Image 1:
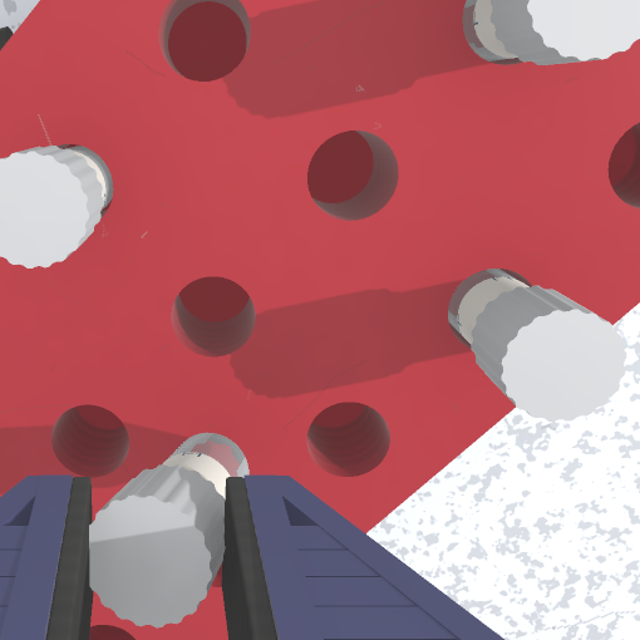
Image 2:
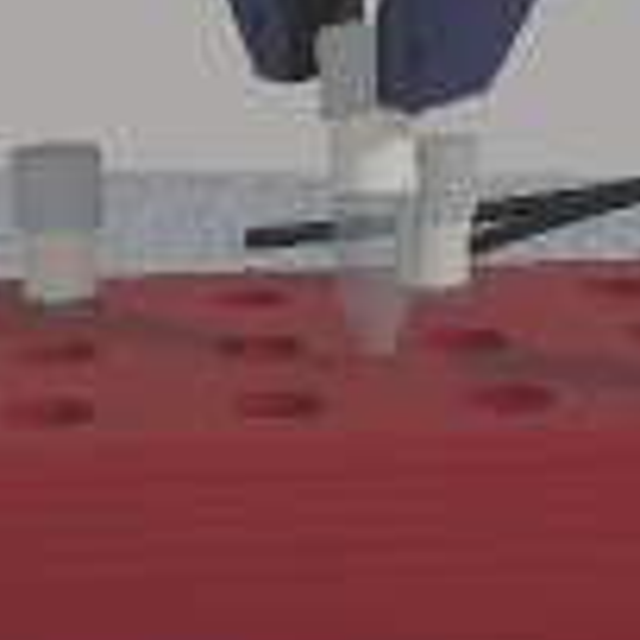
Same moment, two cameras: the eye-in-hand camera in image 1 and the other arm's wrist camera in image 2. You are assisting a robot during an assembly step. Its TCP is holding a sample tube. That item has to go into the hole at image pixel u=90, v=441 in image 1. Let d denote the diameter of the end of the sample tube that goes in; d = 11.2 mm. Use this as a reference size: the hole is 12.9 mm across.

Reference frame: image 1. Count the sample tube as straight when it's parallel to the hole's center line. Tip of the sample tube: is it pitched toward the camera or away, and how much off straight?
Away, 9°

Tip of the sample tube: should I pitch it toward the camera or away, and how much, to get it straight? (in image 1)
Toward, 9°

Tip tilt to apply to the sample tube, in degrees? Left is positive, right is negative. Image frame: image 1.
+13°

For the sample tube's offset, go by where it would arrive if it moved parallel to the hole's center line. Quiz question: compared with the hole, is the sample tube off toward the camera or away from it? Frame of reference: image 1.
Toward it

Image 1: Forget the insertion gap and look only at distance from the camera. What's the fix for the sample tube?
Move it away from the camera.

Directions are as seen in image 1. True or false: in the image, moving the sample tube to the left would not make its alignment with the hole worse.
True
